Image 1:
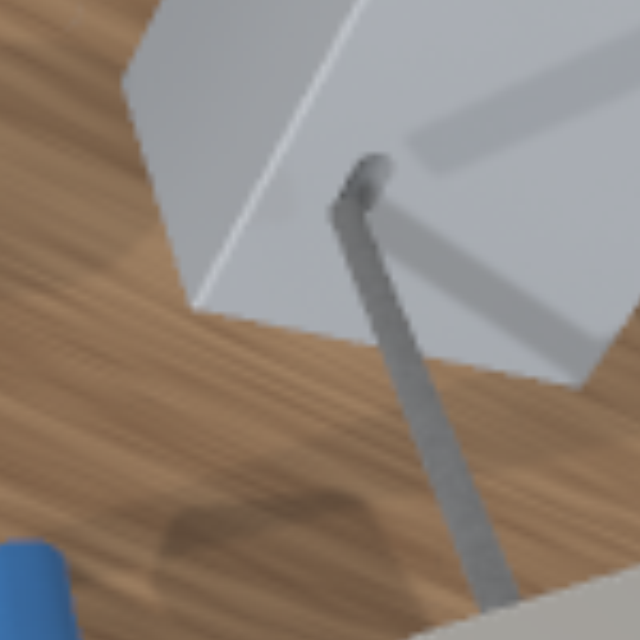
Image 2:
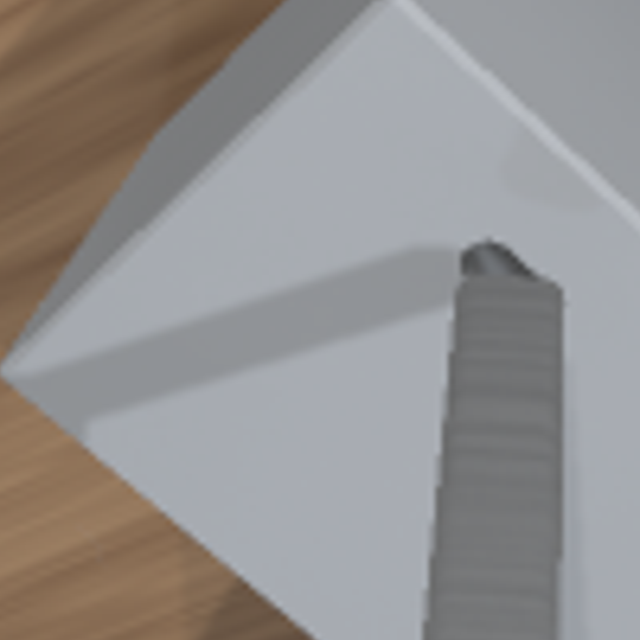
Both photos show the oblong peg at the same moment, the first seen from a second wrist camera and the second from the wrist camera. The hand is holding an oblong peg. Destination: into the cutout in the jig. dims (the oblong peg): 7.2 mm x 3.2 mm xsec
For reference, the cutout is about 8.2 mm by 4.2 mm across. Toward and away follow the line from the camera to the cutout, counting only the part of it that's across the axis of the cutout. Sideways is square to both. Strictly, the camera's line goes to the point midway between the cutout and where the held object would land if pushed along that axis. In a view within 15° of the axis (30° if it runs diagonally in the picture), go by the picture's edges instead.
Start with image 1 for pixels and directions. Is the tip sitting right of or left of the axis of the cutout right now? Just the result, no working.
left

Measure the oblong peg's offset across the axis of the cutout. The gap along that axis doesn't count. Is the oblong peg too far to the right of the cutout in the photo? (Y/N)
N

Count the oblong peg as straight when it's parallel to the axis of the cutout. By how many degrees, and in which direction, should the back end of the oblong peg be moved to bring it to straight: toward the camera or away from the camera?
9°, away from the camera

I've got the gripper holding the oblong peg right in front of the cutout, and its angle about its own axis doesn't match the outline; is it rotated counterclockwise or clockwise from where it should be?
It's rotated 41° counterclockwise from where it should be.

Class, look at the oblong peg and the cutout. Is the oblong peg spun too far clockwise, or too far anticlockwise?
anticlockwise
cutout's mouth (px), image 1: [365, 184]
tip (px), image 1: [350, 226]
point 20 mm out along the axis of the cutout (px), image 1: [425, 321]
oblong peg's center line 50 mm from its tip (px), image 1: [490, 580]
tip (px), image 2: [509, 297]
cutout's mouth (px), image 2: [510, 286]
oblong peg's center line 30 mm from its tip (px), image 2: [493, 595]
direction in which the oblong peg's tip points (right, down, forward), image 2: [0.10, -0.54, 0.83]
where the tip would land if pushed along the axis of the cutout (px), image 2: [525, 250]
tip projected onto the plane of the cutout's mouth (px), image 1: [334, 188]
